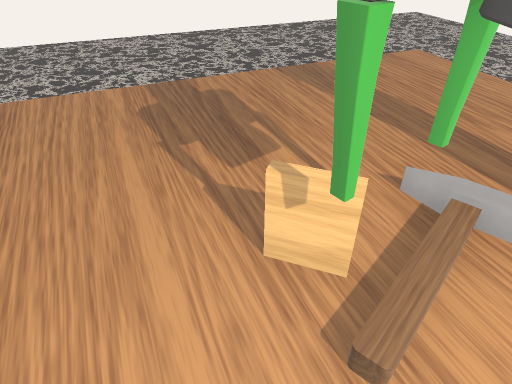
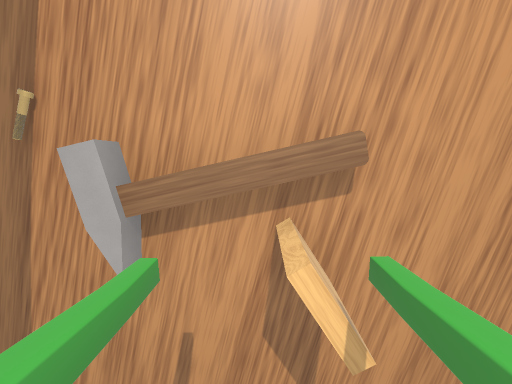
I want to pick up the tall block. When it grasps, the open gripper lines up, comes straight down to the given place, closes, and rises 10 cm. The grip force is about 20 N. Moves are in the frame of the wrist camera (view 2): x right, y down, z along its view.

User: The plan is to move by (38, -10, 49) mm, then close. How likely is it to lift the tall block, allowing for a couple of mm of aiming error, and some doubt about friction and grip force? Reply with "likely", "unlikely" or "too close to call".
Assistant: unlikely
